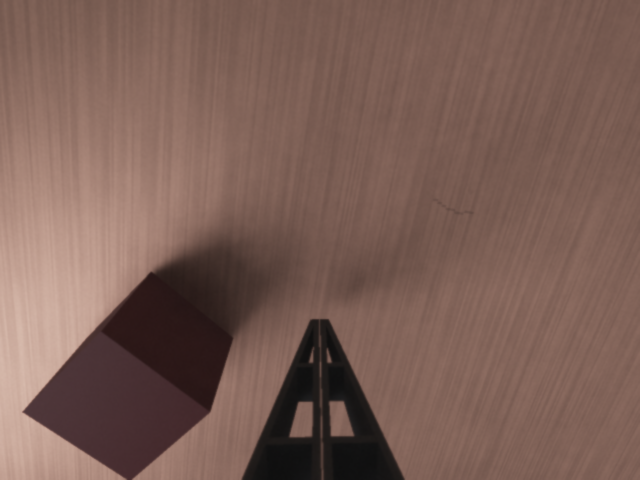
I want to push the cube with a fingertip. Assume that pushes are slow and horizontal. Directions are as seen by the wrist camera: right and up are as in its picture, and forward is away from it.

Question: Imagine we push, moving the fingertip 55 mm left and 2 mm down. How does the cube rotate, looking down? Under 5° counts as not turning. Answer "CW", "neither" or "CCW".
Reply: CCW

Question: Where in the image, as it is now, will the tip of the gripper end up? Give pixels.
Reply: (127, 333)

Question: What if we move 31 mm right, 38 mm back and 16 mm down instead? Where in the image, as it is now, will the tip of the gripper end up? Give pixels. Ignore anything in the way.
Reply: (475, 445)

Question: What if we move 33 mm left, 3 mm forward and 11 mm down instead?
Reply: (207, 362)

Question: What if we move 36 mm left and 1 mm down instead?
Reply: (193, 329)
